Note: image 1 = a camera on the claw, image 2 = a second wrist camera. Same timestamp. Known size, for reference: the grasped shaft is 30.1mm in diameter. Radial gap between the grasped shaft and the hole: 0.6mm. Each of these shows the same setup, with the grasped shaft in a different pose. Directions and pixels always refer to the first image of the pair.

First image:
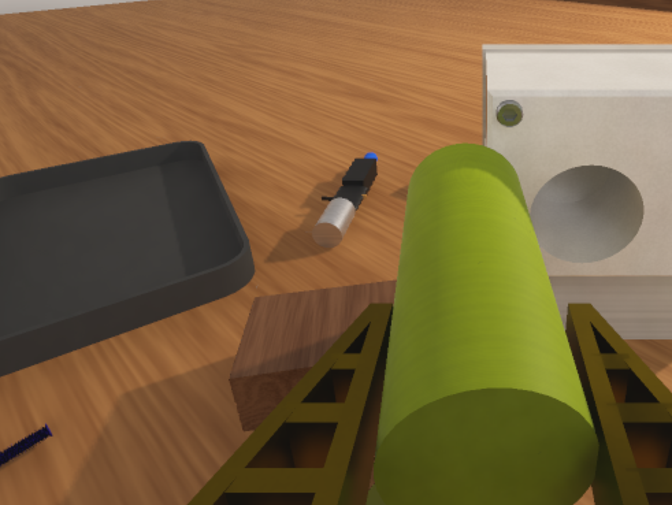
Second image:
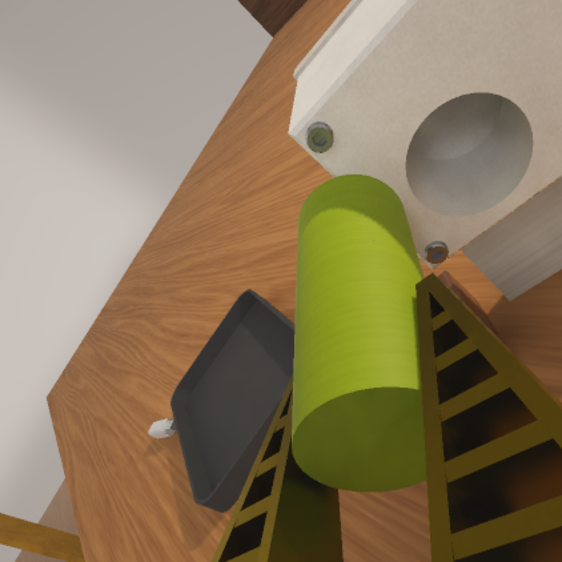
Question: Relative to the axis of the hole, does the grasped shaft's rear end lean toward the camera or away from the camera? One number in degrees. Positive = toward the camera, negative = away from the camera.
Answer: -1
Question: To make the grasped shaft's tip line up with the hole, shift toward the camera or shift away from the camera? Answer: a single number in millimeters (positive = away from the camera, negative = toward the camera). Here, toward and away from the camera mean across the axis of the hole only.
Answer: 13.3
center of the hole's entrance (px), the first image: (586, 216)

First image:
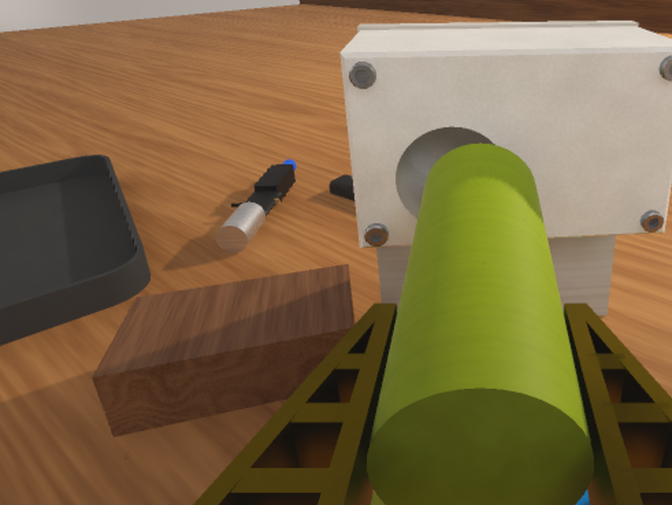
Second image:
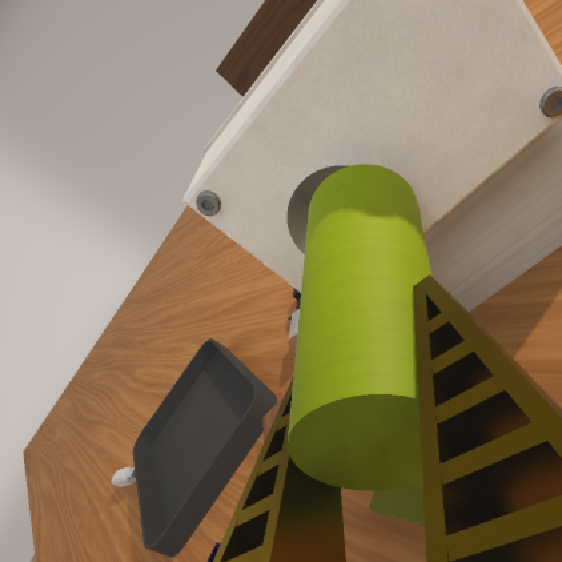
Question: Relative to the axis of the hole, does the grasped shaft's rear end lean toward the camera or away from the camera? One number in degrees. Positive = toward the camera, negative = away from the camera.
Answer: -2
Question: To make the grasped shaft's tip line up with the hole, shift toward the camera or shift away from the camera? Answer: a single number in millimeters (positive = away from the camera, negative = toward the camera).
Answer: -2.0
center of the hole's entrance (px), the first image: (452, 179)
